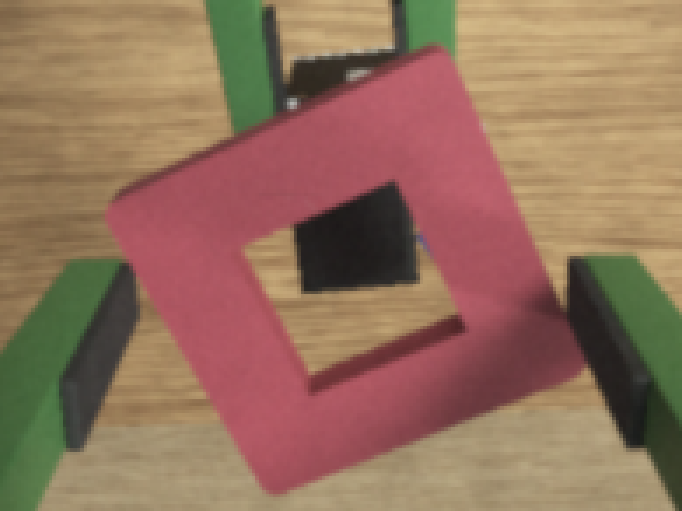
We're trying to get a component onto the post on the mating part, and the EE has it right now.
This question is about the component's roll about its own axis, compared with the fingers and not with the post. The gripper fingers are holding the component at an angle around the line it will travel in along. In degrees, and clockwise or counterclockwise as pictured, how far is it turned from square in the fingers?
24.6 degrees, counterclockwise
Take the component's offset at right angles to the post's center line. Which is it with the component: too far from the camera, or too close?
Too close to the camera, 4.3 mm.
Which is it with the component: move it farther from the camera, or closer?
Move it farther from the camera, 4.3 mm.
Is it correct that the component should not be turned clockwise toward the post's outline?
No
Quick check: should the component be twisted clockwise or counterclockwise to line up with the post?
clockwise
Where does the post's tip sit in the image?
(354, 238)
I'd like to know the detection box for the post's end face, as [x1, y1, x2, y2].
[298, 185, 408, 288]
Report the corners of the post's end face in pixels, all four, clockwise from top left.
(298, 195), (400, 185), (408, 279), (310, 288)
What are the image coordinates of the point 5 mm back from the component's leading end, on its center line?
(350, 285)
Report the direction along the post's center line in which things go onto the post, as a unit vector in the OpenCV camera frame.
[0.03, -0.35, 0.94]
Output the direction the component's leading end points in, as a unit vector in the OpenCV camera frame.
[0.03, -0.35, 0.94]
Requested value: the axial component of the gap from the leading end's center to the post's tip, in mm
26.3 mm
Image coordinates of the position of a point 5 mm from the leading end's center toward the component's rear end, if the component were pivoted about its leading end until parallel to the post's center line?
(350, 285)
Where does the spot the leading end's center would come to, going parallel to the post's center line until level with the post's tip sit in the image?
(349, 216)
